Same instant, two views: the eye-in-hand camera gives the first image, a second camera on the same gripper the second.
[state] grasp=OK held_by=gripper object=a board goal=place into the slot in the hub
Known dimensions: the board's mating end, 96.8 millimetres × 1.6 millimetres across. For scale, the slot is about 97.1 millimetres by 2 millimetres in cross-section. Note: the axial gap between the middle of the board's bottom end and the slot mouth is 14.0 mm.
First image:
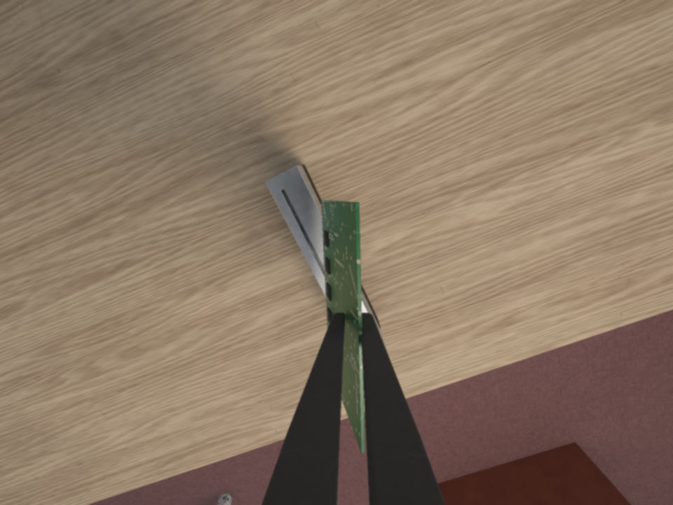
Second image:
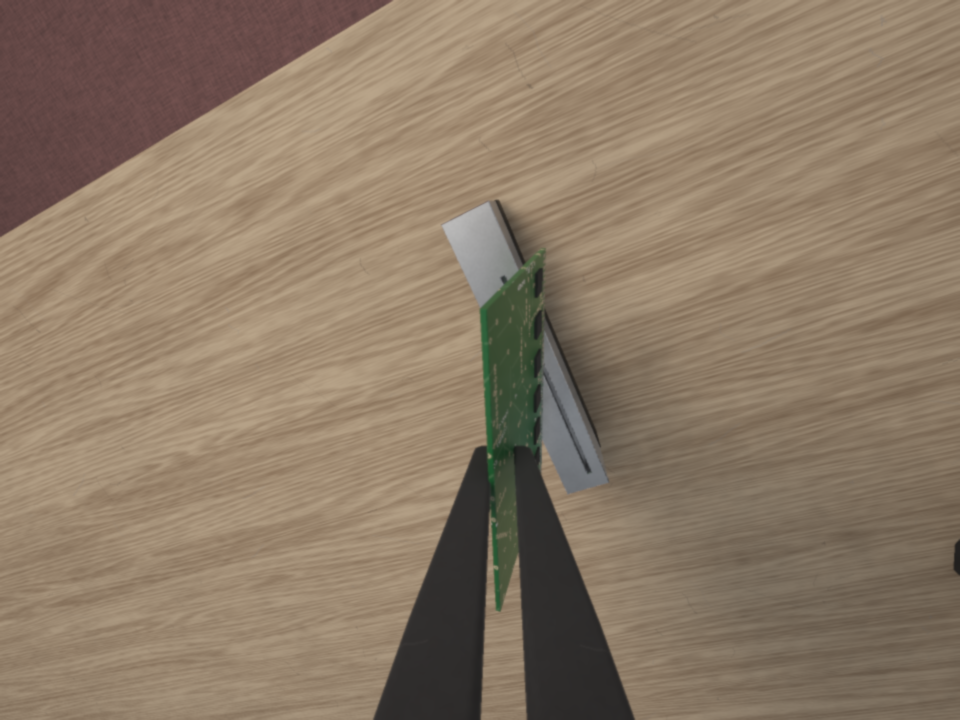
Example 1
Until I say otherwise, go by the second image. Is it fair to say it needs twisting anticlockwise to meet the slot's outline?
Yes
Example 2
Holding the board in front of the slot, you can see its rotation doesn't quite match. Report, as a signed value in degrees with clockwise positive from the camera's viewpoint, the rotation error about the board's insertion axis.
+23 degrees
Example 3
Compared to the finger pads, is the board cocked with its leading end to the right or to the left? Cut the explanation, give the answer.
Right
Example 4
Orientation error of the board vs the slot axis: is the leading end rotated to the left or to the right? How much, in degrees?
Right, 12°
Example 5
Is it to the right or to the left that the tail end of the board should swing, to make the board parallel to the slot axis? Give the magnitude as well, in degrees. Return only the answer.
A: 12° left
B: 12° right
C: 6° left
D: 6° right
B
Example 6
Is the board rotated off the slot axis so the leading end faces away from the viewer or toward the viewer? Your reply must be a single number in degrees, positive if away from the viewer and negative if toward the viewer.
-4
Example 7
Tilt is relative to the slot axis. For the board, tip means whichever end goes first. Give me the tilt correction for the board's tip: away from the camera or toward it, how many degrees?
Away from the camera, 4°
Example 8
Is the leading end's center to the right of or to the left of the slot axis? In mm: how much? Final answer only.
Left, 2.9 mm
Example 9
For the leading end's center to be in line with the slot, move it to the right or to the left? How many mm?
Right, 2.9 mm
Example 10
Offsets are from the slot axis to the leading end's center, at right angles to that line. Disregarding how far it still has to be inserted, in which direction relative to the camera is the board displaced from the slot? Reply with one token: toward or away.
toward
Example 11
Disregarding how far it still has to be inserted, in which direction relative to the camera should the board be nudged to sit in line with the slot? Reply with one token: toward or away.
away
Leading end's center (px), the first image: (326, 286)
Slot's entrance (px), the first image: (320, 263)
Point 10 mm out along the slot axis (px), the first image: (319, 269)
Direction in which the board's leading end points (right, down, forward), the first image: [-0.23, -0.19, 0.96]
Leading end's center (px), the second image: (541, 375)
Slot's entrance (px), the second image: (549, 382)
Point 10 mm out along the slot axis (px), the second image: (550, 392)
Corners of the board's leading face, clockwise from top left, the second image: (541, 255), (545, 255), (541, 469), (538, 468)
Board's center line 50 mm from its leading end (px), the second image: (506, 457)
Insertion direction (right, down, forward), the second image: [0.12, -0.35, 0.93]
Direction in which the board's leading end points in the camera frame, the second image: [0.32, -0.43, 0.84]
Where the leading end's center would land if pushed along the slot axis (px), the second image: (540, 362)
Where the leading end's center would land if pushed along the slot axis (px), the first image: (326, 277)
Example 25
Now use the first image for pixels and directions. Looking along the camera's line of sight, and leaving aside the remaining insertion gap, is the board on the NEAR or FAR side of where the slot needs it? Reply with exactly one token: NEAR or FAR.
FAR
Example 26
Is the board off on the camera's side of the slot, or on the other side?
the other side
